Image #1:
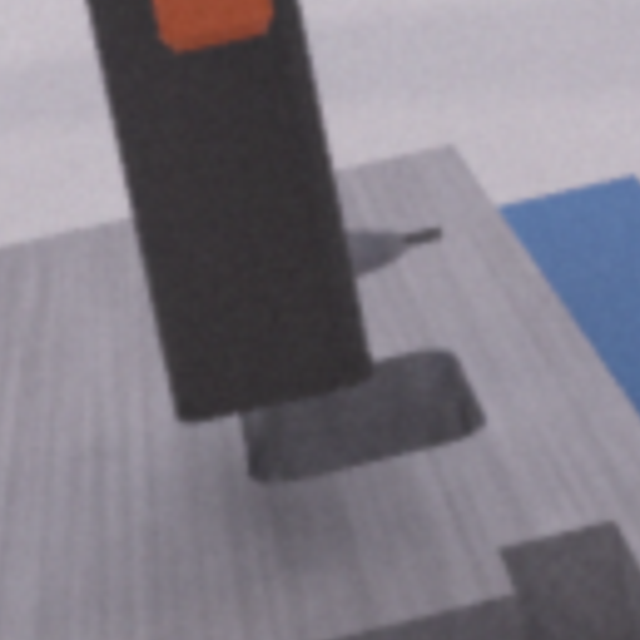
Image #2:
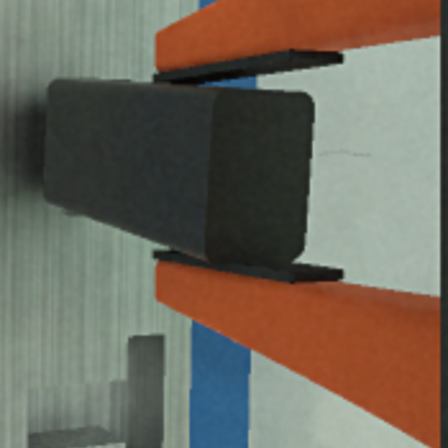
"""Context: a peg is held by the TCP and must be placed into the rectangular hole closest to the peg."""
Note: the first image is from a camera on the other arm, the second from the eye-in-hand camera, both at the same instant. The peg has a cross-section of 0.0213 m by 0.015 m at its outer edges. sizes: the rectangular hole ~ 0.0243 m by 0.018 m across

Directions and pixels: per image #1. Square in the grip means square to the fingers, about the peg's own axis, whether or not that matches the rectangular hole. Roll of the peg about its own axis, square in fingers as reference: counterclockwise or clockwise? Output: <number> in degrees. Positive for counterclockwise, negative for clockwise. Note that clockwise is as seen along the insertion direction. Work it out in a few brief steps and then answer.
Across its tip, its midline runs from (170, 377) to (361, 332)
Square in the fingers, that would run from (170, 377) to (361, 332)
So it's rolled about 0°
=> 0
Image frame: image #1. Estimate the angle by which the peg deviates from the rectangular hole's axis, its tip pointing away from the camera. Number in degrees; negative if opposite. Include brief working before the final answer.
Tip at (266, 355)
20 mm back along its center line: (215, 108)
If it were straight, that would be at (213, 104)
The difference has a component of 3.4 px toward the camera
At about 2.47 px/mm, that's 3.4 / 2.47 = 1.4 mm
Its rear end leans asin(1.4 / 20) = 4° that way, so its tip points away from the camera
=> 4
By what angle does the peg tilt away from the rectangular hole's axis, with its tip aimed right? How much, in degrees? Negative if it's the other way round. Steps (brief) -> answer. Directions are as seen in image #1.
Tip at (266, 355)
20 mm back along its center line: (215, 108)
If it were straight, that would be at (213, 104)
The difference has a component of 0.8 px right
At about 13.29 px/mm, that's 0.8 / 13.29 = 0.1 mm
Its rear end leans asin(0.1 / 20) = 0° that way
=> 0
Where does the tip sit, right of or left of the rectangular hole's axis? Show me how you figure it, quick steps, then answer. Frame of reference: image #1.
Tip at (266, 355), rectangular hole at (357, 412)
Gap along the axis ≈ 5.8 mm
Pushed straight in, it lands at (281, 426)
Its miss has a component of 77.4 px left
Scale that way ≈ 13.04 px/mm
Offset = 77.4 / 13.04 = 5.9 mm
=> left
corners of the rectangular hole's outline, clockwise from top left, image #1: (234, 393), (450, 342), (494, 432), (252, 491)
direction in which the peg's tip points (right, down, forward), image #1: [0.18, 0.97, 0.17]
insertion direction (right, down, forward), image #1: [0.19, 0.98, 0.11]
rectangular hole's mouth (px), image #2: (102, 147)
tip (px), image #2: (85, 142)
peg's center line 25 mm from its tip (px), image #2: (159, 156)
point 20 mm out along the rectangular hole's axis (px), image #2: (158, 150)
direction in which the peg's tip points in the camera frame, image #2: [-0.39, -0.11, 0.91]
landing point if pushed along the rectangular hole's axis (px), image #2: (71, 141)
